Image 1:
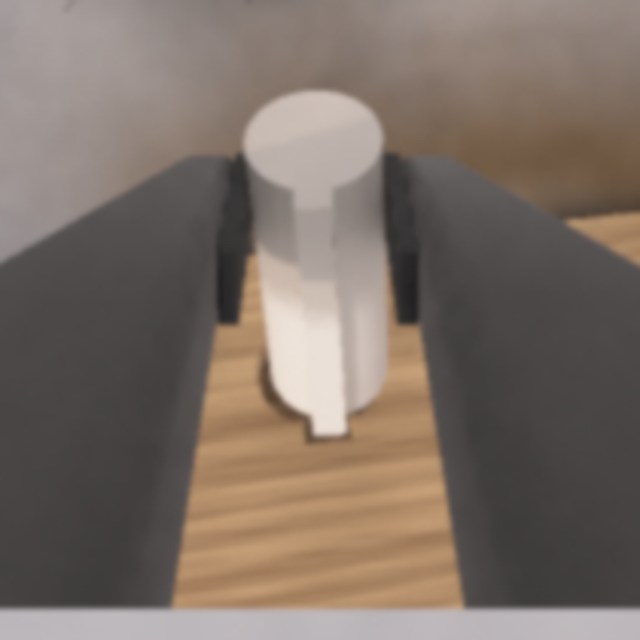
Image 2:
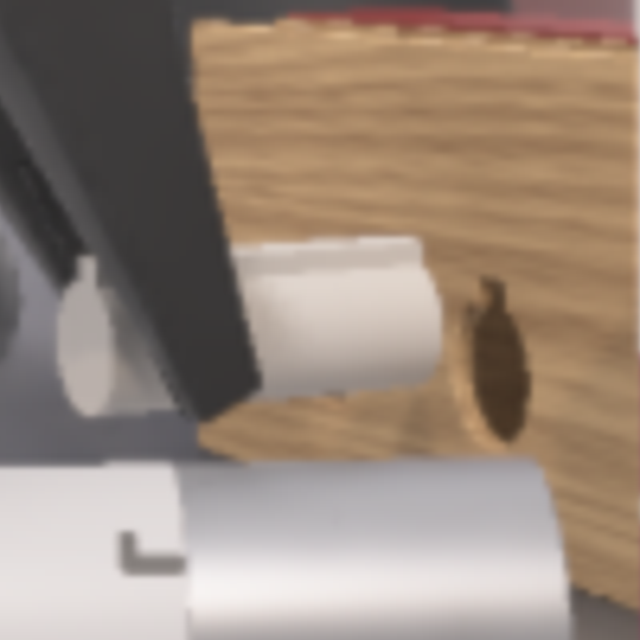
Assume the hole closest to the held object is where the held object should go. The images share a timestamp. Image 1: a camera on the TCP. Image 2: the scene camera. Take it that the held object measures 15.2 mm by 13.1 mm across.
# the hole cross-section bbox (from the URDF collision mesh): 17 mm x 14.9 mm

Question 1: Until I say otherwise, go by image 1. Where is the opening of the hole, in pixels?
(320, 369)
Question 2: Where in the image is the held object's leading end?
(329, 365)
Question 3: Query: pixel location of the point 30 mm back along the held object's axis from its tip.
(316, 184)
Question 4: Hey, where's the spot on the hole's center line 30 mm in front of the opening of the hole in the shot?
(314, 201)
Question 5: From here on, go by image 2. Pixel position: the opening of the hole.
(489, 374)
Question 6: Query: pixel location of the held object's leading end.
(408, 321)
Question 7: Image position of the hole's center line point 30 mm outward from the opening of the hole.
(227, 396)
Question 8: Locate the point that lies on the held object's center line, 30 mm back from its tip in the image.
(143, 343)
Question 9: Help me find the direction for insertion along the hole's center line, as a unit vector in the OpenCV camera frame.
[0.92, -0.02, 0.39]
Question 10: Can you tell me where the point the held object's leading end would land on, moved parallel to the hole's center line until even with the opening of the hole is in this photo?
(486, 316)
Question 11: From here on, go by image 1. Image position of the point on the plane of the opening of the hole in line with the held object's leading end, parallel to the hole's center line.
(330, 411)
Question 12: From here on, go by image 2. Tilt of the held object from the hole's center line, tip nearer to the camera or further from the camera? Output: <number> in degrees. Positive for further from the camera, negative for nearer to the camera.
1
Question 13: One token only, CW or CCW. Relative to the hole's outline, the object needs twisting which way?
CCW
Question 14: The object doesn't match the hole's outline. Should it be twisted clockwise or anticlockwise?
anticlockwise
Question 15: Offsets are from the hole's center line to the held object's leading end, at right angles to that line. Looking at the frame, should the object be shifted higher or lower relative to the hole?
Lower
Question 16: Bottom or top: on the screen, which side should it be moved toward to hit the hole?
bottom
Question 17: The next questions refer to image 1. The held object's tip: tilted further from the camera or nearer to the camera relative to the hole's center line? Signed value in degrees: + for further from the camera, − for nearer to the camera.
0
